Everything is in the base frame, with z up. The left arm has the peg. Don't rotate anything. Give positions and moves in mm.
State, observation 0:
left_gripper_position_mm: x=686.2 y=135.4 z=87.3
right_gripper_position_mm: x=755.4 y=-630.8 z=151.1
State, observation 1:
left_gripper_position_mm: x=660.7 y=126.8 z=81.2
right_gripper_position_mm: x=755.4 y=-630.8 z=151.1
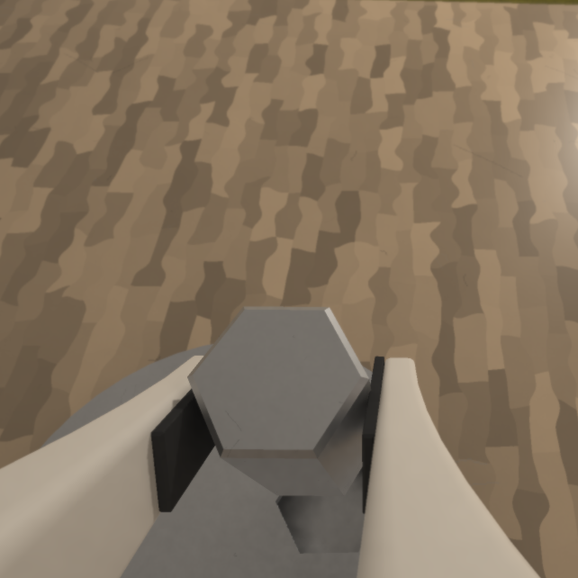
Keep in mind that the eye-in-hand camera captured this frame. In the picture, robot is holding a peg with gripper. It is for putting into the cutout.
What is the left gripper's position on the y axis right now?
126.8

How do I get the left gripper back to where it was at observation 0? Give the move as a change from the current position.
x=25.5 y=8.6 z=6.1

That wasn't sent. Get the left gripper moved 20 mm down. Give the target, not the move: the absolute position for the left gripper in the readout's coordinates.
x=660.7 y=126.8 z=61.2
